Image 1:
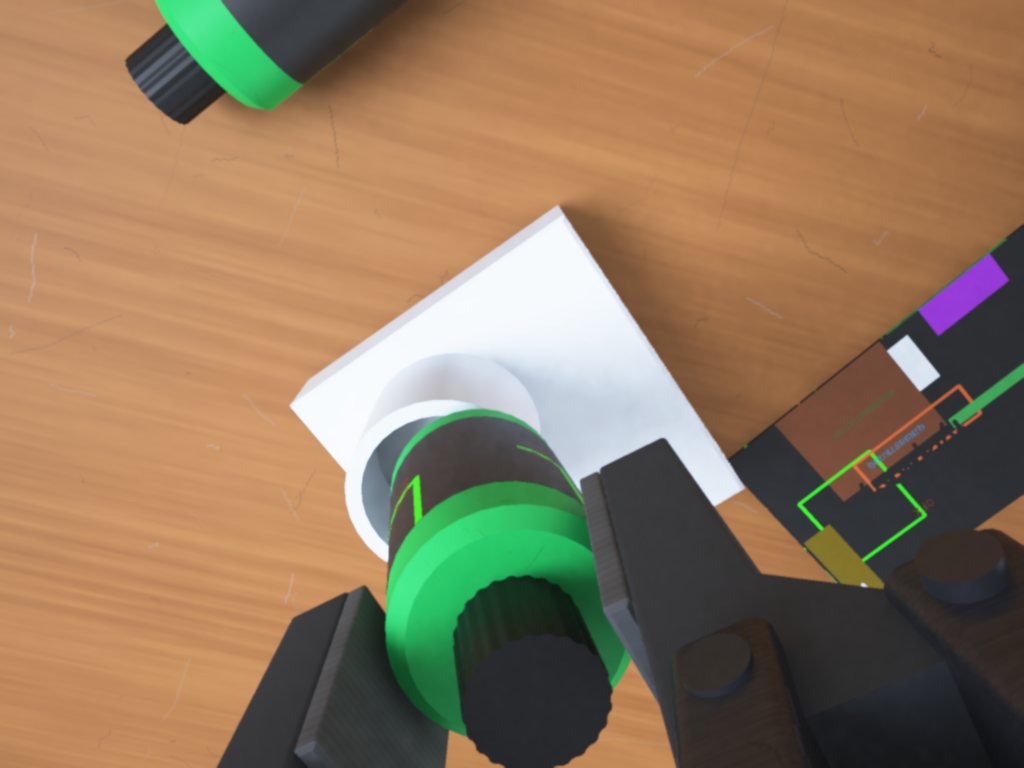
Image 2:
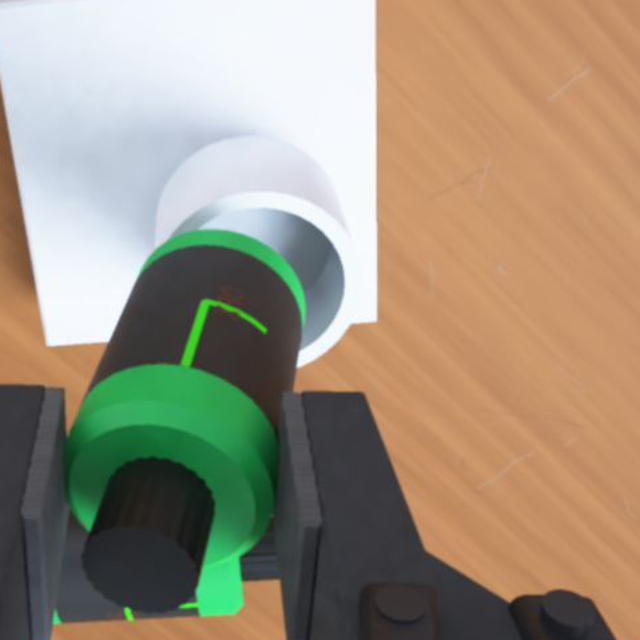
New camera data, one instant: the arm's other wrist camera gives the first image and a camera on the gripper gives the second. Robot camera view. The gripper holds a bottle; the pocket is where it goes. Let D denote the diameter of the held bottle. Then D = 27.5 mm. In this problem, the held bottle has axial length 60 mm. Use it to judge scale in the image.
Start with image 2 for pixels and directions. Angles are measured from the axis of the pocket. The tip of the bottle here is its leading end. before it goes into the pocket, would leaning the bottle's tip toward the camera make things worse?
yes

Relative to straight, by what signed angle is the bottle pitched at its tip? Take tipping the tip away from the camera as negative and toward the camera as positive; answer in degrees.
+2°

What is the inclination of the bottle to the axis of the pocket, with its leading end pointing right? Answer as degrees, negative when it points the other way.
+11

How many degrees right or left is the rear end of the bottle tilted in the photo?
11° left.

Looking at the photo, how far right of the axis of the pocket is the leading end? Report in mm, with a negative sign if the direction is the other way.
-6.0

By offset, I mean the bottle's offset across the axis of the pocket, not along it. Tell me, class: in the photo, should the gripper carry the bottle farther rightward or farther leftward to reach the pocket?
It should carry it farther rightward.
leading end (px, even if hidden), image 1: (475, 487)
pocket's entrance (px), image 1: (446, 494)
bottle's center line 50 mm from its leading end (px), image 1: (521, 646)
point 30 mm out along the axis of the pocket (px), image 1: (430, 599)
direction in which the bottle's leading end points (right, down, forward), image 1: [-0.14, -0.19, 0.97]
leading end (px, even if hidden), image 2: (220, 298)
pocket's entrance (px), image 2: (256, 288)
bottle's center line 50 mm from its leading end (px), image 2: (157, 510)
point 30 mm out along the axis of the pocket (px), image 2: (269, 388)
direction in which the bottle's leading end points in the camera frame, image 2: [0.23, -0.51, 0.83]
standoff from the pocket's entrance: 3.6 mm
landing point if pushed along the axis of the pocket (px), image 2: (219, 288)
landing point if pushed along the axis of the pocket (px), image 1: (476, 478)

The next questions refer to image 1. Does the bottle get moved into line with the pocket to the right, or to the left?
left

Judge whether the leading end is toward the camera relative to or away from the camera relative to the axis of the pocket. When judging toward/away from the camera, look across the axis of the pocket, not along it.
toward
